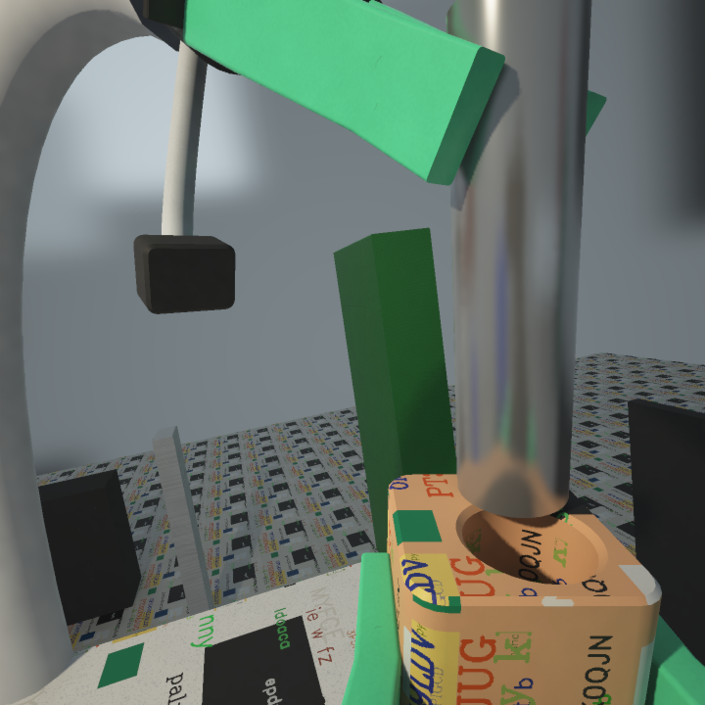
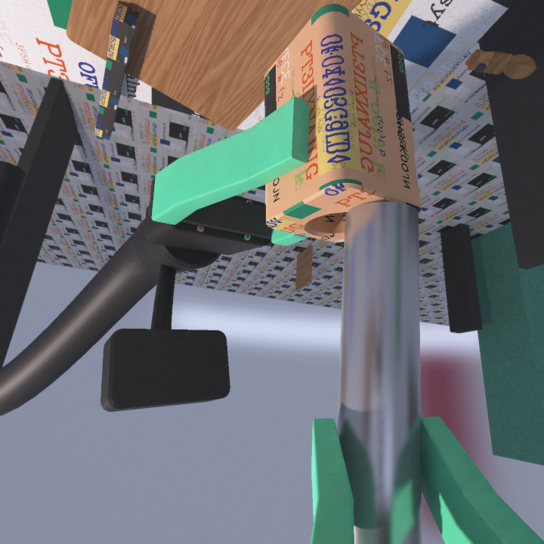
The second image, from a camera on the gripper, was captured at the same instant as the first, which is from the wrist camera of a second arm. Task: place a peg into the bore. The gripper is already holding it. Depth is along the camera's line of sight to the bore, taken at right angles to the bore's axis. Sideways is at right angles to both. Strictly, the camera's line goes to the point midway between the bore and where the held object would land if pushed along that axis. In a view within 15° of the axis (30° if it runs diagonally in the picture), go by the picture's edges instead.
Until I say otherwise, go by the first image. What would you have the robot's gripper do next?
Tilt the peg's back end 3 deg right and 5 deg farther from the camera, pivoting on its leading end. Move the peg 4.4 mm right and 18.3 mm closer to the camera. Then guide it straight in.

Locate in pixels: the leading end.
(510, 486)

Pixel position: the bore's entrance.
(527, 535)

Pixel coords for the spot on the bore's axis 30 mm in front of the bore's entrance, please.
(539, 399)

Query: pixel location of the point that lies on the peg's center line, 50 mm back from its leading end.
(512, 288)

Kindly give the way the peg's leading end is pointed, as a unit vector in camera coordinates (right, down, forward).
[0.08, 0.97, 0.25]

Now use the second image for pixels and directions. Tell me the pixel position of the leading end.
(380, 216)

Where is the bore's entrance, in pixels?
(339, 226)

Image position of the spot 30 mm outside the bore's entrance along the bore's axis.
(343, 297)

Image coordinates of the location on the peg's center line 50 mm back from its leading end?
(378, 351)

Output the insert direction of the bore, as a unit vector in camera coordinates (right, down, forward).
[-0.01, -0.98, 0.22]

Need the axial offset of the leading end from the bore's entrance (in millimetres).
1.4 mm

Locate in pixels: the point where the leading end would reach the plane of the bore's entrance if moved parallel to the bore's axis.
(380, 212)

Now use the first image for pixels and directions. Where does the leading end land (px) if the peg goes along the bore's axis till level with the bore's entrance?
(510, 491)

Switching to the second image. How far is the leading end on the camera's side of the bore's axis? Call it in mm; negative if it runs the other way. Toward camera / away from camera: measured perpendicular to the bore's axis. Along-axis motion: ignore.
9.9

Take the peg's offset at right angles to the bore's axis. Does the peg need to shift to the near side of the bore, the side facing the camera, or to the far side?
far
